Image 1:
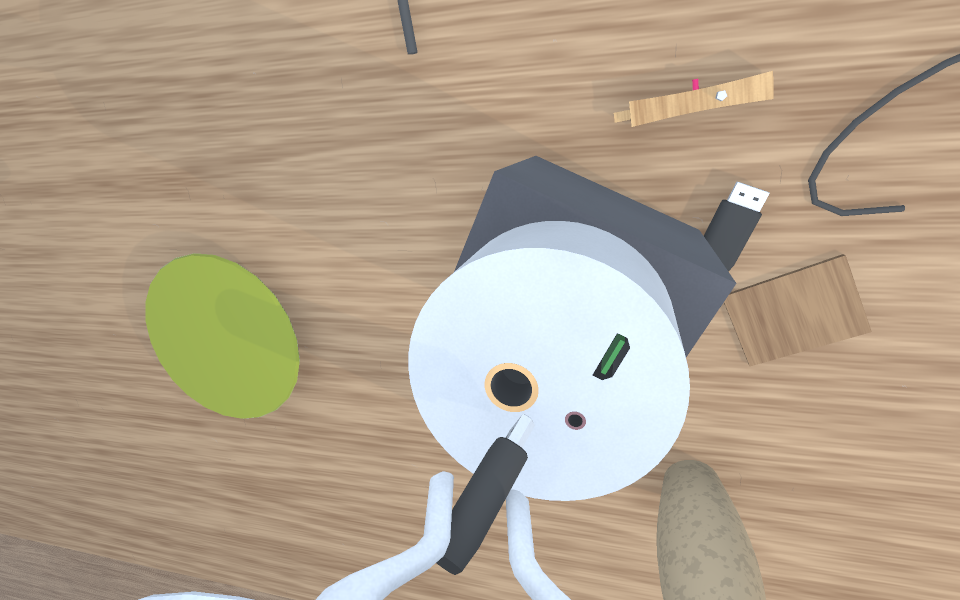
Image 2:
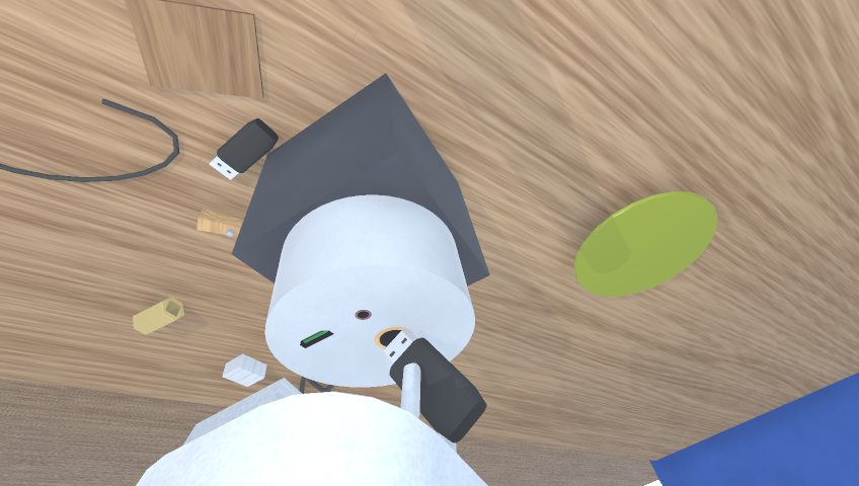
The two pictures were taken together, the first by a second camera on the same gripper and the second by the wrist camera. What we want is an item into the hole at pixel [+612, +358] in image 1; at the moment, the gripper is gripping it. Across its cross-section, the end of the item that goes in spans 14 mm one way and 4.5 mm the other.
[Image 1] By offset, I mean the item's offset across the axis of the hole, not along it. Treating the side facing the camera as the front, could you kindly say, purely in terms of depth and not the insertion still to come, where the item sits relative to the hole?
Behind it
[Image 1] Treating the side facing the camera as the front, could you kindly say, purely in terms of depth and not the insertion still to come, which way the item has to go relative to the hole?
Toward the front
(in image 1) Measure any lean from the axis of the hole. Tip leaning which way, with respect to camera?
Toward the camera.
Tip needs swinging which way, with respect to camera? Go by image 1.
Away from the camera.
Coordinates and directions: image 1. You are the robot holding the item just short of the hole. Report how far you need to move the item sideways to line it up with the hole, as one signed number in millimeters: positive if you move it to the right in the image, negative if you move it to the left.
+19.8 mm
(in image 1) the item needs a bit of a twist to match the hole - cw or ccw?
ccw
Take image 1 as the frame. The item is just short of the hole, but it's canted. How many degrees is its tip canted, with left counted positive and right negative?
-14°
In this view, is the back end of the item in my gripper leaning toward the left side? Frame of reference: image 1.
Yes
